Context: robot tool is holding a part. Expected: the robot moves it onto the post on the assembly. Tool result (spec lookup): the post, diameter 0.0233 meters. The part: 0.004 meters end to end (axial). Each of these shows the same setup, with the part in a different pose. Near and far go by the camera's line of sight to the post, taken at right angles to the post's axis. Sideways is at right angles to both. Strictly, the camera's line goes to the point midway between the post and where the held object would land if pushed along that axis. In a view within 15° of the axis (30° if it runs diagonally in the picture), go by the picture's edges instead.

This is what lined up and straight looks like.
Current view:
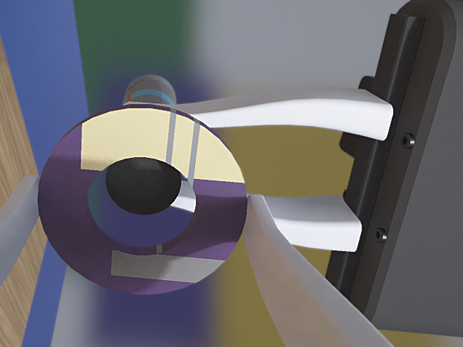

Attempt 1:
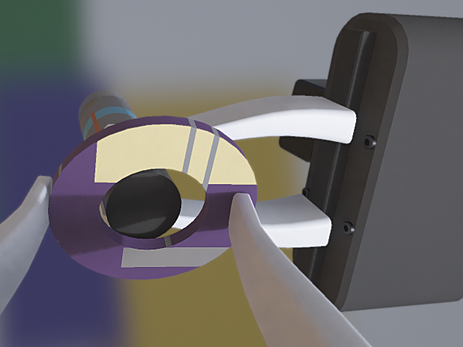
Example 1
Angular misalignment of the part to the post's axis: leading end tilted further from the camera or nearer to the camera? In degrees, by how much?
nearer, 12°

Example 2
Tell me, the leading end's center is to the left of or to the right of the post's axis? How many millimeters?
right, 2.9 mm

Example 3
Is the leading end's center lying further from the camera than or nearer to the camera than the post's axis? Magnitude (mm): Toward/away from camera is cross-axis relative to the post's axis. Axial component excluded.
nearer, 5.6 mm

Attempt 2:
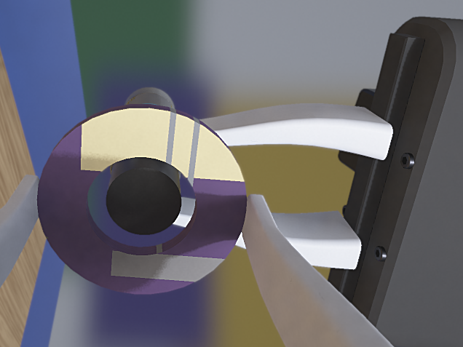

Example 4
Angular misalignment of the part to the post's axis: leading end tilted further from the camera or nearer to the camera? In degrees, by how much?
0°

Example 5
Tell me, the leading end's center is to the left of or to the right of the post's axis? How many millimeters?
left, 0.7 mm

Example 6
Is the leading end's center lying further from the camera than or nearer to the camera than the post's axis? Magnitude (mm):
nearer, 5.9 mm

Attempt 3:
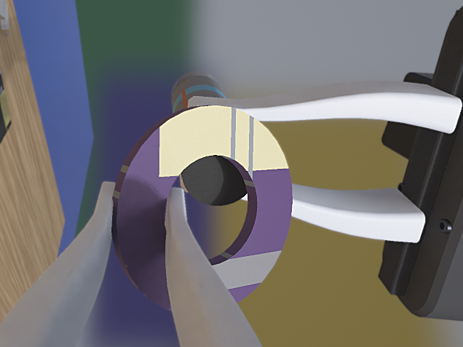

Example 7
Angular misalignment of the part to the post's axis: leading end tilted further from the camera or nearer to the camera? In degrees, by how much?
further, 8°

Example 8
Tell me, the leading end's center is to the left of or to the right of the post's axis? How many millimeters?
left, 6.4 mm

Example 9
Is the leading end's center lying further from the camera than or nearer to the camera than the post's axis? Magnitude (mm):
further, 0.7 mm

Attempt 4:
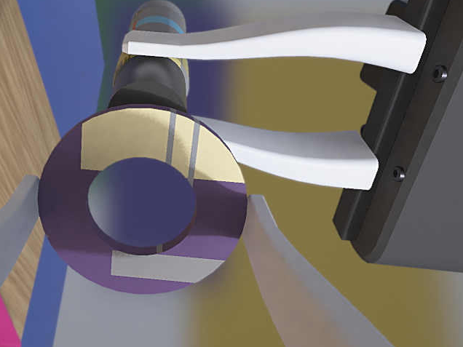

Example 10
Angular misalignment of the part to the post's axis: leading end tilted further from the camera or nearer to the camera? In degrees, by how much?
further, 10°

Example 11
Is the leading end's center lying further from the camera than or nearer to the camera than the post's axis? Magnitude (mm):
further, 19.2 mm

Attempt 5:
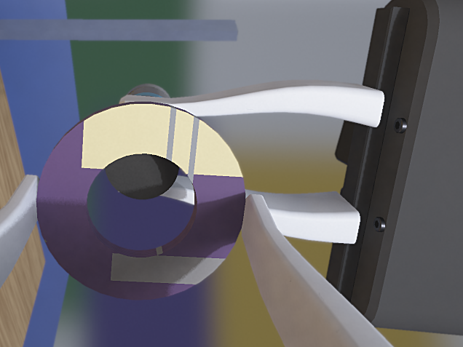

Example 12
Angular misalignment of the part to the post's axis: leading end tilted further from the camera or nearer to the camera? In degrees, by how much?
0°

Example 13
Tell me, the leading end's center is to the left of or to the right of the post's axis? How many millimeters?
right, 0.8 mm

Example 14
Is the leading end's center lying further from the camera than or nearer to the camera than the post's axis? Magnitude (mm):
further, 6.2 mm

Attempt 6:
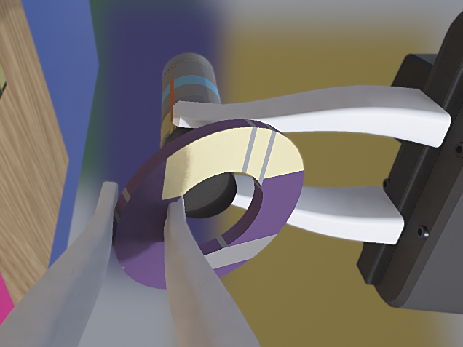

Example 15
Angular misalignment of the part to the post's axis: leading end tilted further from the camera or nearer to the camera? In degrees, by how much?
nearer, 9°

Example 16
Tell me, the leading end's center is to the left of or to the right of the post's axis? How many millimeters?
right, 1.7 mm

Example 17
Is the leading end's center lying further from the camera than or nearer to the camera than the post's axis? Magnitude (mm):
nearer, 6.3 mm
